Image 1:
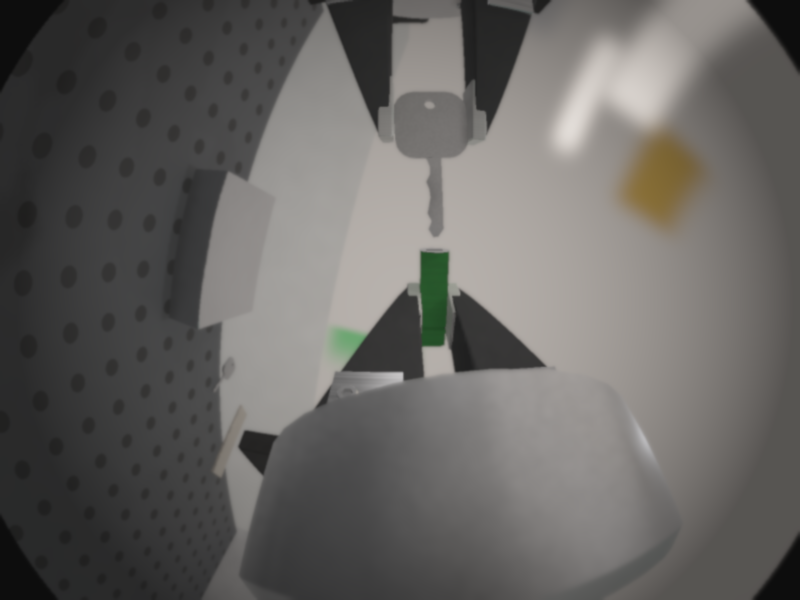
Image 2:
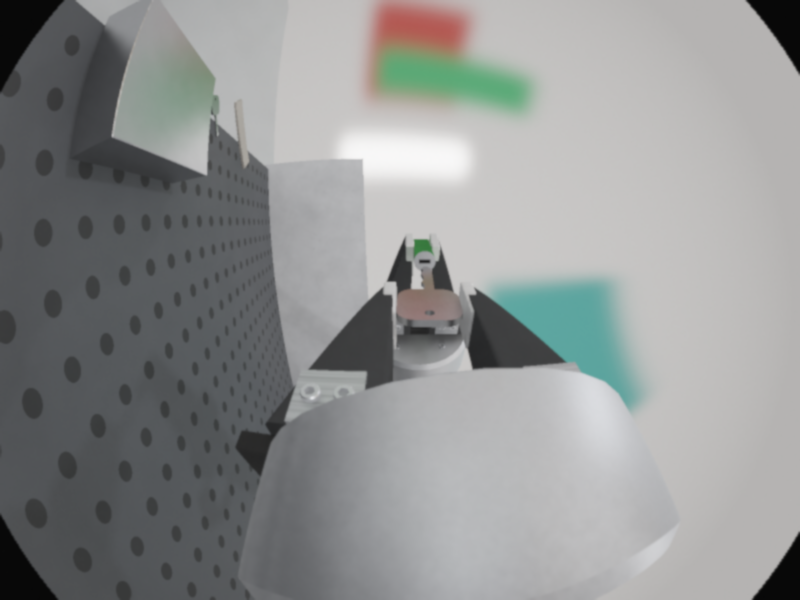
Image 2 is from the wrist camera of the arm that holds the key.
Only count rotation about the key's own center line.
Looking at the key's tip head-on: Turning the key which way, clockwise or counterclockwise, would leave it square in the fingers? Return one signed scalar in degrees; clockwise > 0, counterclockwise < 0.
0.0
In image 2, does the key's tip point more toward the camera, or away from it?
away
